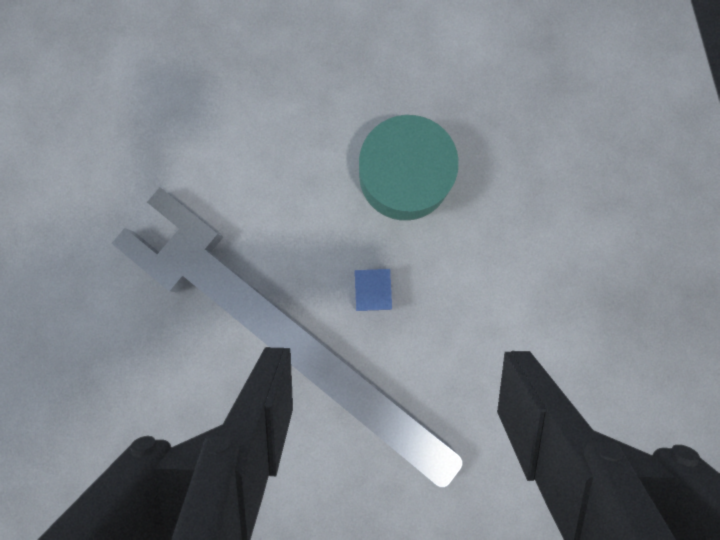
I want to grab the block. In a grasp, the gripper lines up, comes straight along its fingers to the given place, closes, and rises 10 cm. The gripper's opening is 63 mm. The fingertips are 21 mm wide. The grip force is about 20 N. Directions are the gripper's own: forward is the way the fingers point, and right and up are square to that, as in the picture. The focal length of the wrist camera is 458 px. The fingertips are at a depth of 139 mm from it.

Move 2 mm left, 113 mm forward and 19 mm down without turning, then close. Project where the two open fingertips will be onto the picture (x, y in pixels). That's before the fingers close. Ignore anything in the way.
(321, 296) and (435, 298)

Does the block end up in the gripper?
No.
